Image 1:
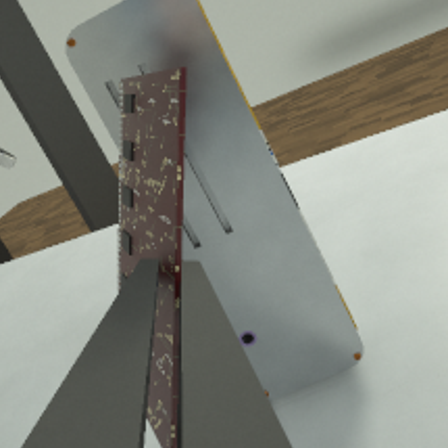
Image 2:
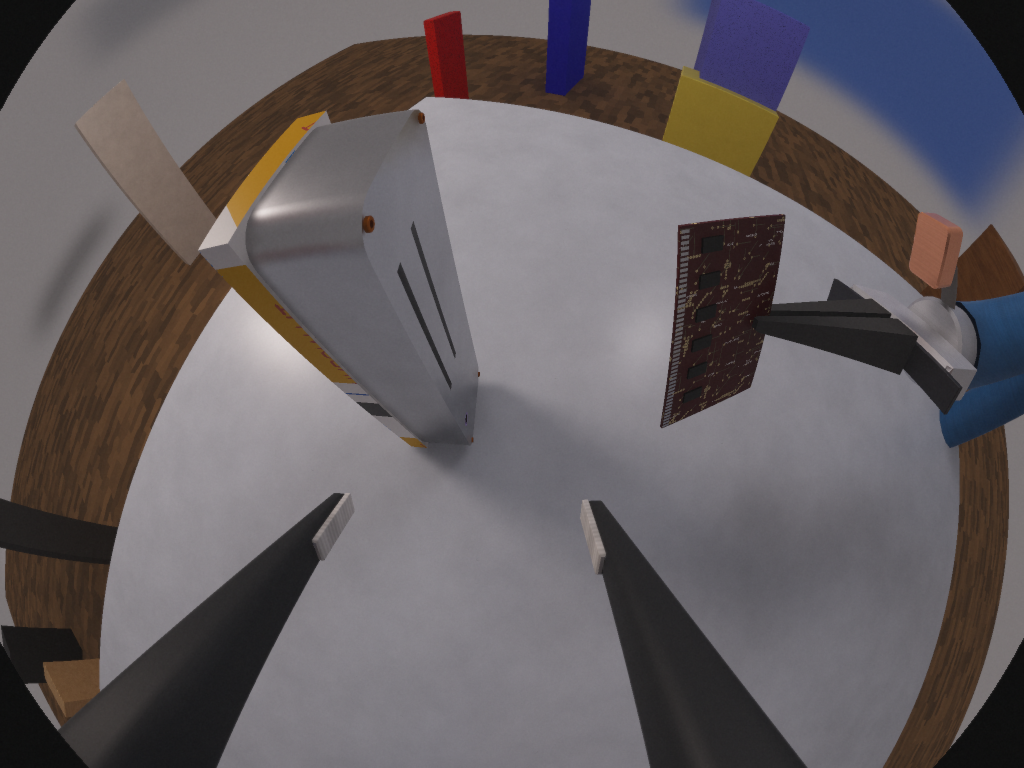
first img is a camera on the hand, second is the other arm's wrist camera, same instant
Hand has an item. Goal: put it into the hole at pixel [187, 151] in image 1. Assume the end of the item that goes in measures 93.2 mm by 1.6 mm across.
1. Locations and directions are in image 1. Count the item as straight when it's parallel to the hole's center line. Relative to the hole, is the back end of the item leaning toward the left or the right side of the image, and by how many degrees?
Toward the right side, 20 degrees
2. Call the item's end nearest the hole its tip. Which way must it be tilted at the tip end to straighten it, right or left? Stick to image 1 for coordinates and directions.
right
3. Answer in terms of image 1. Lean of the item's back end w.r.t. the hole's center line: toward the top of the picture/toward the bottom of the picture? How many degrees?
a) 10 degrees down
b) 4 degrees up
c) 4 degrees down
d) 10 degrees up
d
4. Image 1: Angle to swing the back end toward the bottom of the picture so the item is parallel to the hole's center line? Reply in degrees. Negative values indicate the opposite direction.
10
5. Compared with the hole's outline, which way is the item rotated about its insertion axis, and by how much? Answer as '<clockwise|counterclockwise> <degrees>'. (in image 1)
clockwise 30
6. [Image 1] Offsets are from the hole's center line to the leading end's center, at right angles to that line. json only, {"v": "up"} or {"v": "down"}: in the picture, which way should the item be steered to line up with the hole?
{"v": "down"}
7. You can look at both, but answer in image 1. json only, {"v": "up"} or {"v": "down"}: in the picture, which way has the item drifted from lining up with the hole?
{"v": "up"}
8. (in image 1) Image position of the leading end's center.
(120, 221)
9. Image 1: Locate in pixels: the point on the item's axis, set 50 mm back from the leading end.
(163, 259)
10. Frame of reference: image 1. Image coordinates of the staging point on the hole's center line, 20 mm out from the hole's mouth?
(187, 162)
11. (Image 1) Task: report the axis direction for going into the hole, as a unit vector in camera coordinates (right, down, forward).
[0.03, -0.28, 0.96]
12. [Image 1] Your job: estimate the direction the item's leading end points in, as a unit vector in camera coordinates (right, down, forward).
[-0.31, -0.10, 0.95]
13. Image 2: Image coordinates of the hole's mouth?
(438, 306)
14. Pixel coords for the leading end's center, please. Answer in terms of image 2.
(672, 344)
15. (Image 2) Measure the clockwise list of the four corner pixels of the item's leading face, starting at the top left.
(677, 232), (680, 233), (662, 425), (660, 423)
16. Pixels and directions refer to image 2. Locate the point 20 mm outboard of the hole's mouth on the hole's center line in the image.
(485, 307)
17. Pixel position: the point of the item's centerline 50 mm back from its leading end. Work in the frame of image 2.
(754, 316)
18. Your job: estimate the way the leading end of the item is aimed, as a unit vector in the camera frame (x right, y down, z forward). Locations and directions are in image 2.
[-0.95, 0.30, -0.12]
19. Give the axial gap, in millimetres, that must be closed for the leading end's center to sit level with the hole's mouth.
94.2 mm
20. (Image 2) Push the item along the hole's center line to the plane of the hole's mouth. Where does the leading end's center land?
(425, 331)
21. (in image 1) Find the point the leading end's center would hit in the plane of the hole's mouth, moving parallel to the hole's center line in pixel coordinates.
(144, 149)
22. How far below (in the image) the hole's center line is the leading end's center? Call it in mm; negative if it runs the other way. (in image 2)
10.2
